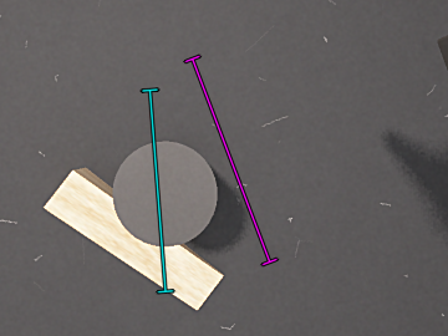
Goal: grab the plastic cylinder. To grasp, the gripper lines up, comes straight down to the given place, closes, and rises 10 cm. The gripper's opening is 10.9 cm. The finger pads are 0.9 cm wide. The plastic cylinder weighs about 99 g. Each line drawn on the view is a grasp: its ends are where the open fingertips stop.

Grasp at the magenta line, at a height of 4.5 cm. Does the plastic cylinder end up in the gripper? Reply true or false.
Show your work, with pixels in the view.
Open fingertips: (192, 59) and (269, 261)
Way in: clear.
Between the pads: nothing. They close 0.8 cm to the side of it.
Answer: false
